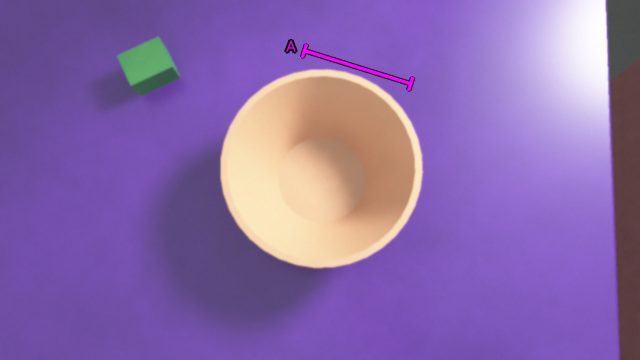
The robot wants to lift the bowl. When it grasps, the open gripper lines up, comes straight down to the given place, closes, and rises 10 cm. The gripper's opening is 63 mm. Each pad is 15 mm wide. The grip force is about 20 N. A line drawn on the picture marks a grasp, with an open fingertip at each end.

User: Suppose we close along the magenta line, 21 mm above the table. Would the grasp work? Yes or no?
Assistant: No
